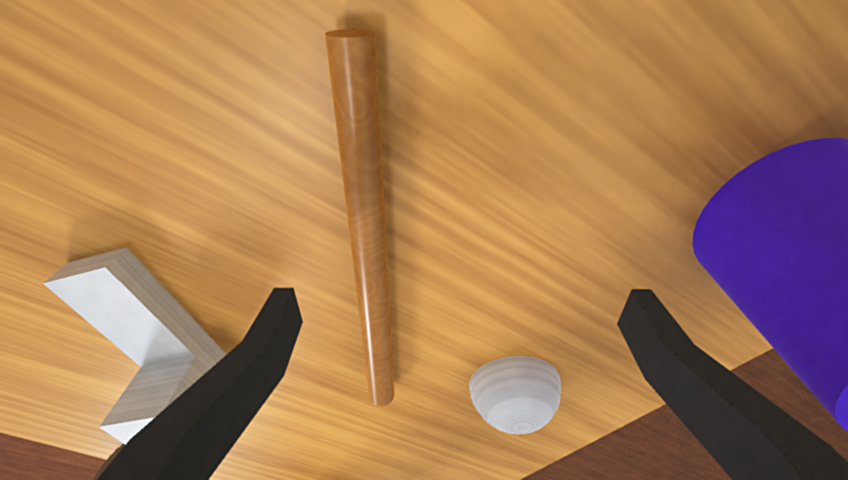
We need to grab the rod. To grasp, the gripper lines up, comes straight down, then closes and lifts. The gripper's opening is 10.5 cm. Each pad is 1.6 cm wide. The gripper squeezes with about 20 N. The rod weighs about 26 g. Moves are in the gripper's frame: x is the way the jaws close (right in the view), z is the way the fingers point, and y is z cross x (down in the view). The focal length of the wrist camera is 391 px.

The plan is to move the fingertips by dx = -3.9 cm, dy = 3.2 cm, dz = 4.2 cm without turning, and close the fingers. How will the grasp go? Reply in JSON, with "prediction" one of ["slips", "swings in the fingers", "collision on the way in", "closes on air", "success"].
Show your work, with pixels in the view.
Open fingertips: (253, 288) and (480, 289)
Their height above the table: 1.9 cm
Way in: clear.
Between the pads: nothing. They close 0.3 cm short of it.
Answer: {"prediction": "closes on air"}
